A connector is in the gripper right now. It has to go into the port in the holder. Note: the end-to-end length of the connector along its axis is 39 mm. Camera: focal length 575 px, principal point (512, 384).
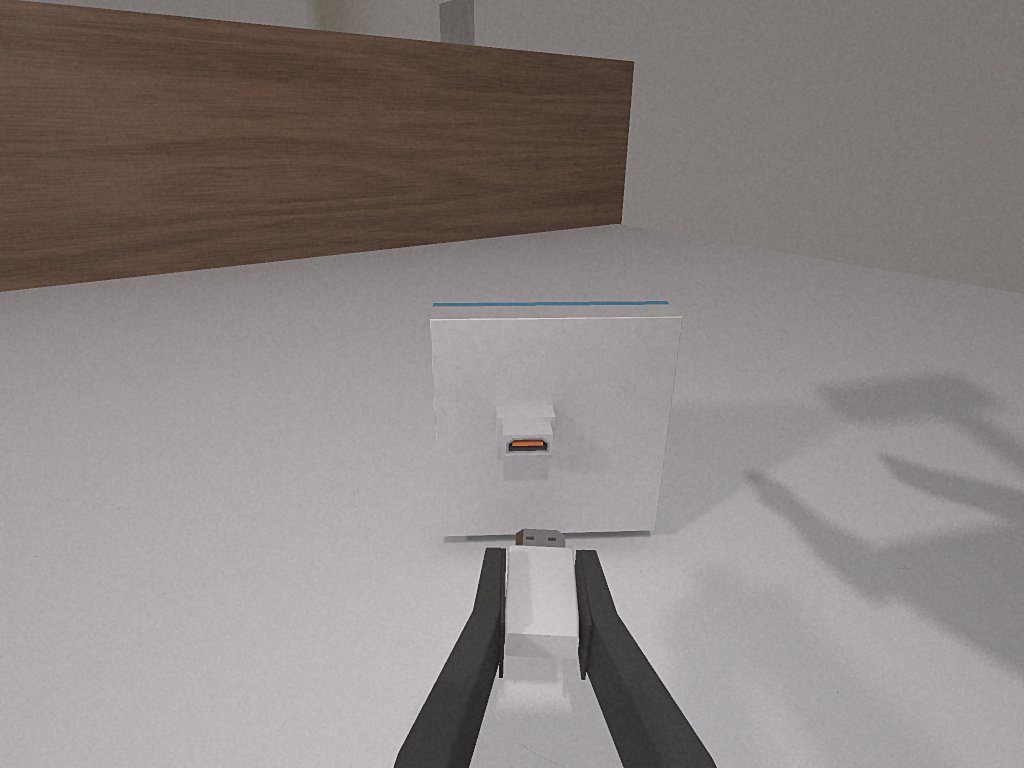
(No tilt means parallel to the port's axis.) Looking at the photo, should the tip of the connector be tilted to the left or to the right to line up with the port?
To the left.
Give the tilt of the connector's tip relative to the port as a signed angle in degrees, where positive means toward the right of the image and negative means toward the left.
+5°
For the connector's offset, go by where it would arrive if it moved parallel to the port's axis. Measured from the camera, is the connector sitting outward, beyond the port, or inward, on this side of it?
Outward
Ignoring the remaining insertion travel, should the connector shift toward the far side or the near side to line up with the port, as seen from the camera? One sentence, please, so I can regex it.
It should shift toward the near side.
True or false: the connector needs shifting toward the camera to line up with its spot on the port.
True
